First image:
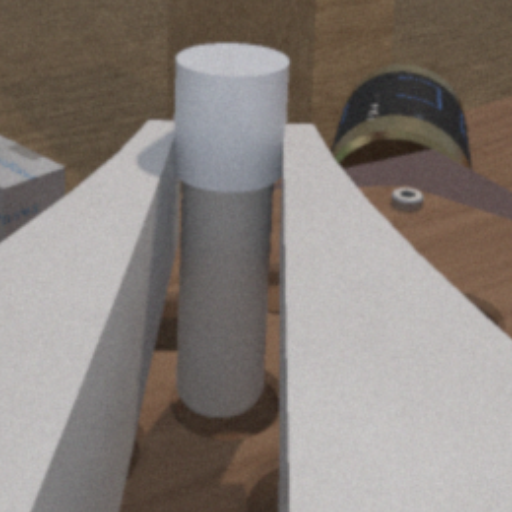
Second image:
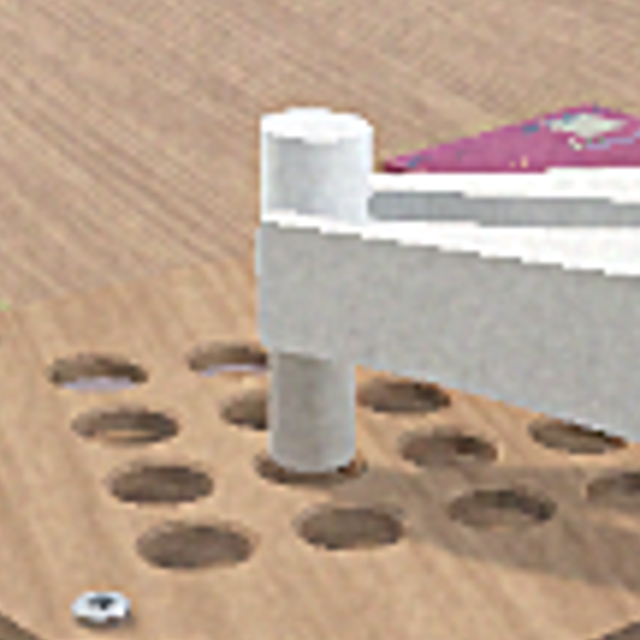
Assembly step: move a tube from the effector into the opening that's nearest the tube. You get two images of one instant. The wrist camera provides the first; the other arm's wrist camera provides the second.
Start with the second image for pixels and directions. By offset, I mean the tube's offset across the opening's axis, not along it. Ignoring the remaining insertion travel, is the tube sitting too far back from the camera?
No.

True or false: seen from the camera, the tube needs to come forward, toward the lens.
False

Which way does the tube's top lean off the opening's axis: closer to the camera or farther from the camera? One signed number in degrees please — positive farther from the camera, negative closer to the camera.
+1

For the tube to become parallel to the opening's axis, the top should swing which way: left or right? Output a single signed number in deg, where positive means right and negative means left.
0

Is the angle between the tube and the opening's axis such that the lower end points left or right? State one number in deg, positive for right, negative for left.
0
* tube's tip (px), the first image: (219,390)
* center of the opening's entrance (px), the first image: (228,397)
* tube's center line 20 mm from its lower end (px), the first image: (225,243)
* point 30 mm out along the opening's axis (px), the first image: (232,175)
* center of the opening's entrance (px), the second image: (309,463)
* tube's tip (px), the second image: (311,456)
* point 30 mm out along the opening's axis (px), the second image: (310,240)
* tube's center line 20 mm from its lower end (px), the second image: (313,308)
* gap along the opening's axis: 1.5 mm
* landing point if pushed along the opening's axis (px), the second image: (311,467)
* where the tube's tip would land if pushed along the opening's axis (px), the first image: (219,400)
